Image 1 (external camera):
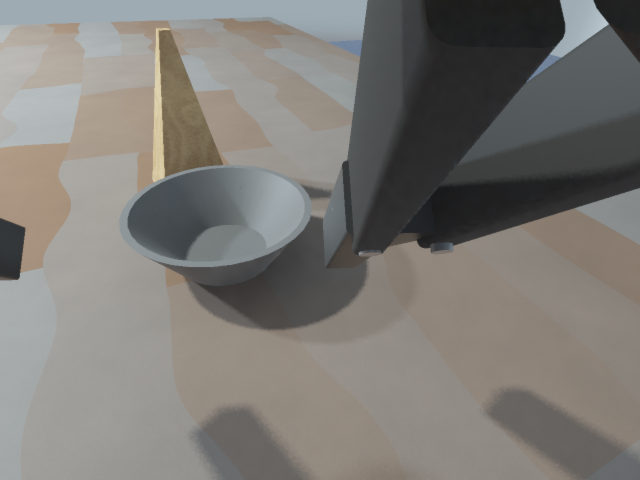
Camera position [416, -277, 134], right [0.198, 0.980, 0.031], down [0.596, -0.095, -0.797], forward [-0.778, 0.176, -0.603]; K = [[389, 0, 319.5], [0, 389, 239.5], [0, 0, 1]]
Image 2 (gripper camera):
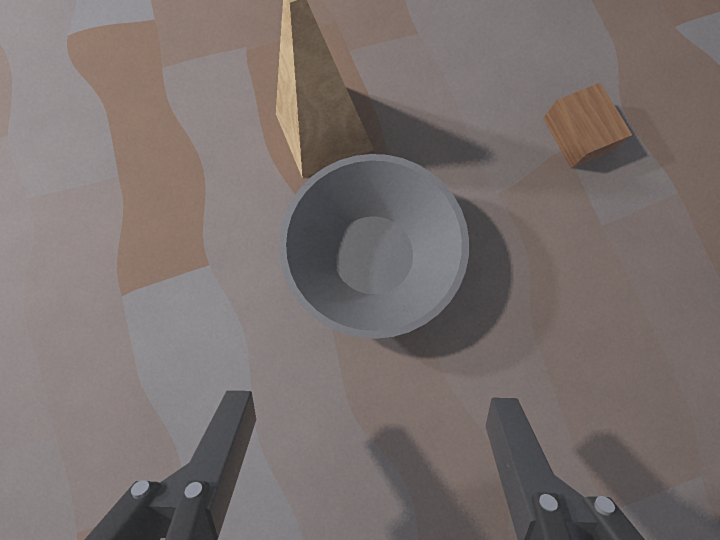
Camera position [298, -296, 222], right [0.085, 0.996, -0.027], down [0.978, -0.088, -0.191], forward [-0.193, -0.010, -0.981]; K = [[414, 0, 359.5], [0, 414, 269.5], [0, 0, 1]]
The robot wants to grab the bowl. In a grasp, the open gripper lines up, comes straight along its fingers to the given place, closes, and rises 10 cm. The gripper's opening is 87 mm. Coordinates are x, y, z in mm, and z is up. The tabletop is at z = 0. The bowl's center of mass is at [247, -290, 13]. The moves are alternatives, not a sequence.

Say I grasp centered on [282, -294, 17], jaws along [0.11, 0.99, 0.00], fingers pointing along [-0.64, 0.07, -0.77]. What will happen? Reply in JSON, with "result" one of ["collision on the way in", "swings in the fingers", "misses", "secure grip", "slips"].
{"result": "slips"}

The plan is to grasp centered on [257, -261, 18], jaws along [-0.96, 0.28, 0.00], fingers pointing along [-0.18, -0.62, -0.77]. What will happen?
It slips out as the fingers close.
